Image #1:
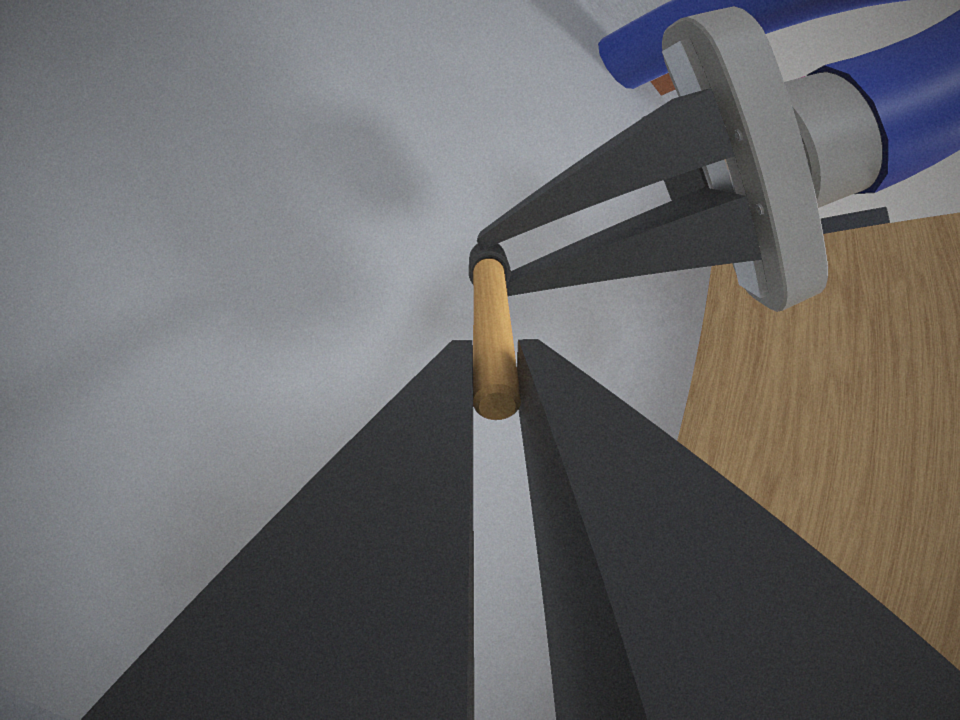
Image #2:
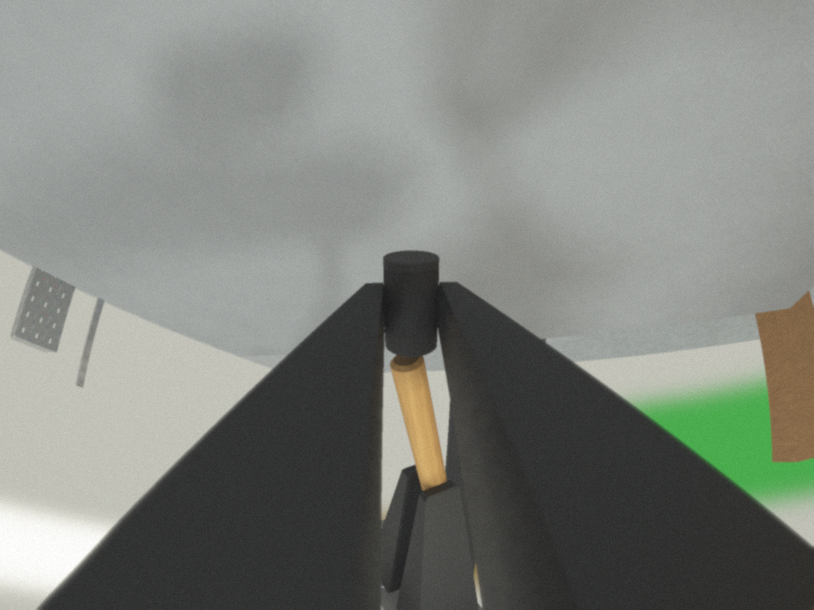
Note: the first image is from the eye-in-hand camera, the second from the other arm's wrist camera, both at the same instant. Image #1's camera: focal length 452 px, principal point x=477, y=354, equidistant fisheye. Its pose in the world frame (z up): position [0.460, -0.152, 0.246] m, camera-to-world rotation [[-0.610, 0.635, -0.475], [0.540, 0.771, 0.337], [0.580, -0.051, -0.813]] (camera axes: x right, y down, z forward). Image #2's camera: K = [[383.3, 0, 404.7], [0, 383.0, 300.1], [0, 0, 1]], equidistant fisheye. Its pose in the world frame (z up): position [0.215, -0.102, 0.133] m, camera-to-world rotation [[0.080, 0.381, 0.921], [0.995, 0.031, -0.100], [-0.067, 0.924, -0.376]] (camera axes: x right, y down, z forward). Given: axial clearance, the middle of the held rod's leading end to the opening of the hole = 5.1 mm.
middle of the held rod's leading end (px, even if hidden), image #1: x=488, y=271
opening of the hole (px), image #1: x=489, y=272
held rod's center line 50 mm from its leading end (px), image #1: x=492, y=335
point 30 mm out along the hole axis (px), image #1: x=492, y=291
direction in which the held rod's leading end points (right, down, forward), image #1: [-0.01, -0.57, 0.82]
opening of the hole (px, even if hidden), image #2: x=411, y=345
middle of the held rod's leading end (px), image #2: x=406, y=358
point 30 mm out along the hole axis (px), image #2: x=411, y=413
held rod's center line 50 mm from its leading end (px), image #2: x=426, y=450
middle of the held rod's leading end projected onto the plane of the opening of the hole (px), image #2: x=406, y=345
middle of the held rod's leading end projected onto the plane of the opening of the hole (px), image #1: x=488, y=268
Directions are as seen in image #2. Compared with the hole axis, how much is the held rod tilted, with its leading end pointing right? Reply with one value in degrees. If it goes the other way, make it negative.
-9.9
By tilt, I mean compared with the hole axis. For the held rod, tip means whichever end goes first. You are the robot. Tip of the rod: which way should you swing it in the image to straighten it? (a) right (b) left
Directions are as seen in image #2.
a
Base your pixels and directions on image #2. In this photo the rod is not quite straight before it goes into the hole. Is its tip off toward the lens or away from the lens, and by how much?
Toward the lens, 5.2°
